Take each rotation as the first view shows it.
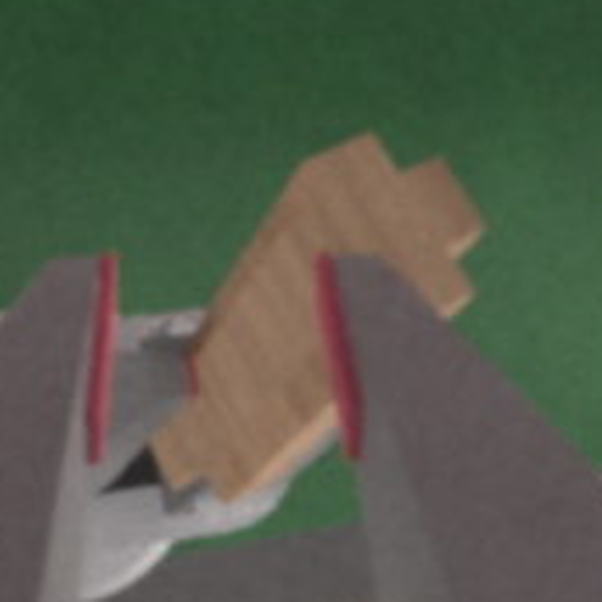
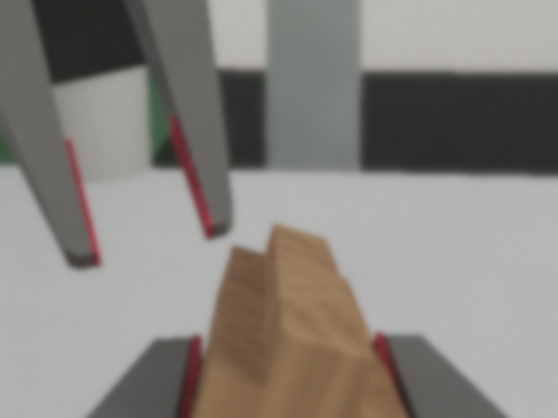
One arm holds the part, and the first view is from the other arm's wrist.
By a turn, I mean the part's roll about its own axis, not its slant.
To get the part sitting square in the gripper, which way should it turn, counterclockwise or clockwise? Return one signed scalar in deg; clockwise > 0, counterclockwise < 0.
18
